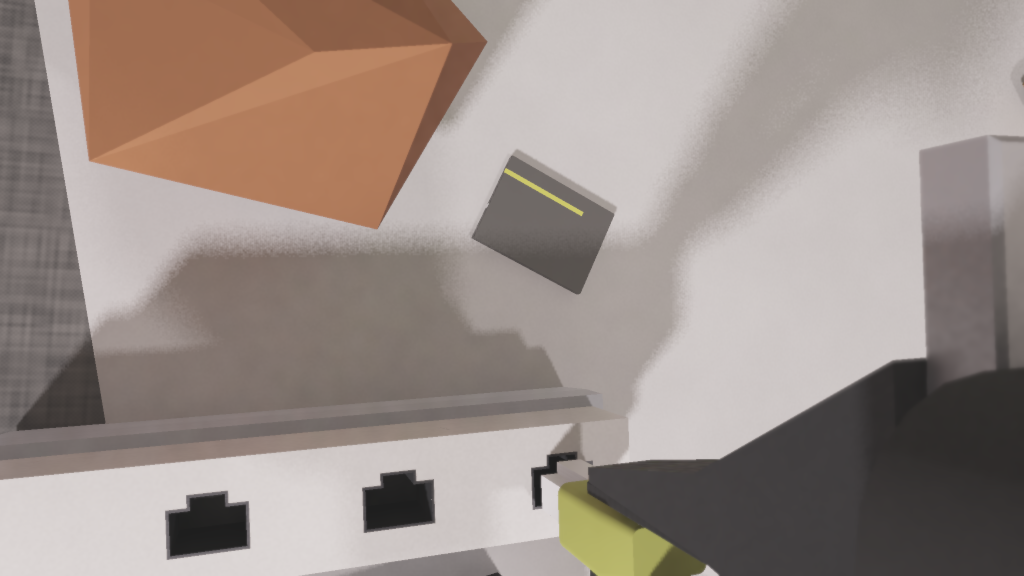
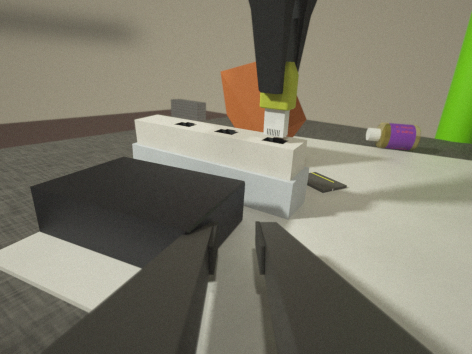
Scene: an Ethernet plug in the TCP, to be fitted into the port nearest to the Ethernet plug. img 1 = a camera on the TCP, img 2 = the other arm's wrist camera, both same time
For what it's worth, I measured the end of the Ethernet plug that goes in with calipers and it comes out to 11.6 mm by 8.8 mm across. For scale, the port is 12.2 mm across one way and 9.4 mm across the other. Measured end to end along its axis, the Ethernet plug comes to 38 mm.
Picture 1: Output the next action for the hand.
It's lined up and straight, so slide it straight in.

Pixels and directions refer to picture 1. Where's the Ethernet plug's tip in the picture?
[569, 488]

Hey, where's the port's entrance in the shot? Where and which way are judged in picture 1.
[563, 484]

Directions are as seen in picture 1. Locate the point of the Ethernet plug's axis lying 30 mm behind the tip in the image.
[644, 535]

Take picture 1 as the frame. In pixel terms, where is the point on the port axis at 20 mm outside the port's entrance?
[607, 512]

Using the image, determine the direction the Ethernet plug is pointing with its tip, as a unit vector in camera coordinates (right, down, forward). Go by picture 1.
[-0.32, 0.01, 0.95]

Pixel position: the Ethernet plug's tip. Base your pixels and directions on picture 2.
[275, 135]

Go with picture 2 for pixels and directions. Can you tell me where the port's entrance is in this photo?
[274, 140]

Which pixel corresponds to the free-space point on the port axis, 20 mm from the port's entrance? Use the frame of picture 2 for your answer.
[277, 104]

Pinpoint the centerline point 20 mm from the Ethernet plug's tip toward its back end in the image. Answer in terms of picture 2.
[278, 98]

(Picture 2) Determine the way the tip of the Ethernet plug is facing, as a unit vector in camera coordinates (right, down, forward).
[-0.02, 0.91, 0.42]

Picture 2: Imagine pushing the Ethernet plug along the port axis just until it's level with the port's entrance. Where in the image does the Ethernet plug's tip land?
[274, 140]

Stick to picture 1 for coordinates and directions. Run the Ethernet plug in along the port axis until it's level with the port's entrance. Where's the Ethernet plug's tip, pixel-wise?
[563, 484]

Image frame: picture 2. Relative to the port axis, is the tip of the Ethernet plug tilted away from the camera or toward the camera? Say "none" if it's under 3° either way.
none
